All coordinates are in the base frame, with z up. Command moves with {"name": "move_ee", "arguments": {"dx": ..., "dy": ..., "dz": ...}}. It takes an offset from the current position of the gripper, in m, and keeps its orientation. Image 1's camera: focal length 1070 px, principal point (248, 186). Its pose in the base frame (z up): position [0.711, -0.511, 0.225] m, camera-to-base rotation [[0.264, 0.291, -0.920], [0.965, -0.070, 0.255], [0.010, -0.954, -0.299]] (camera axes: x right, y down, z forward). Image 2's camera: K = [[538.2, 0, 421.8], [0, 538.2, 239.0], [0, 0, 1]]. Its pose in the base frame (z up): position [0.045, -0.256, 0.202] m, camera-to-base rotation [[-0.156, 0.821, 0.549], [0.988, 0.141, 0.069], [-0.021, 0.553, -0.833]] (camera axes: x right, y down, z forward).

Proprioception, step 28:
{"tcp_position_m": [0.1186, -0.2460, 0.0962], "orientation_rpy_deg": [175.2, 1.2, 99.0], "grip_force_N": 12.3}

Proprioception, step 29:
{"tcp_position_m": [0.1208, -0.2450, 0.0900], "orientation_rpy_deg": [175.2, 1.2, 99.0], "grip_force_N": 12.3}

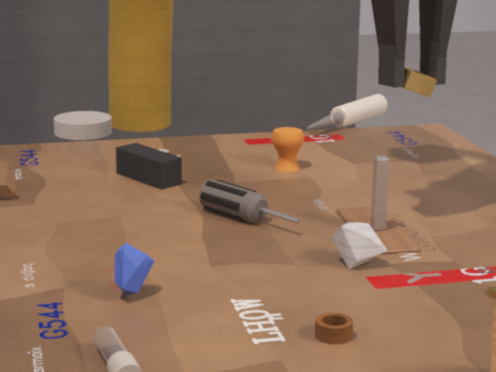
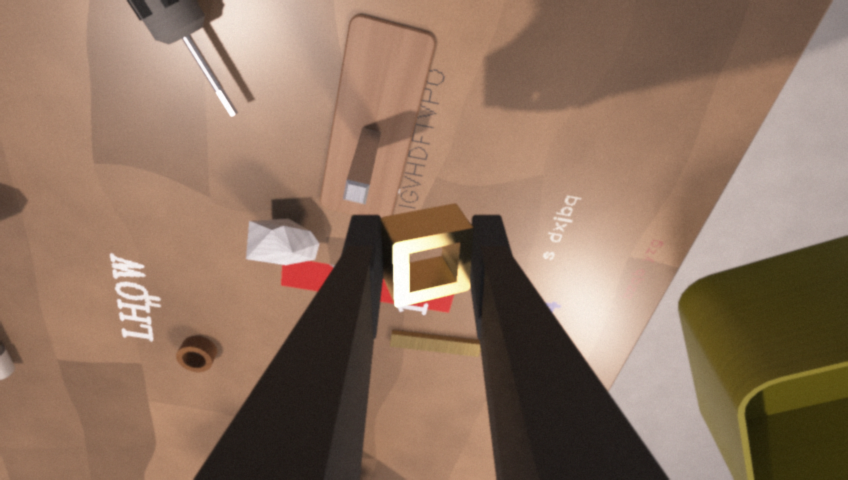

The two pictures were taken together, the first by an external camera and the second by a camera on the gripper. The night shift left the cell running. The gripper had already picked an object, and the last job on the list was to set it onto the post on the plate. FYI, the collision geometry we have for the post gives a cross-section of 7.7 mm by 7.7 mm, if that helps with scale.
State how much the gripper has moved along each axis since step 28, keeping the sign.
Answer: [0.0022, 0.0010, -0.0062]

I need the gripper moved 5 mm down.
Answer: {"name": "move_ee", "arguments": {"dx": 0.0000, "dy": 0.0000, "dz": -0.0050}}
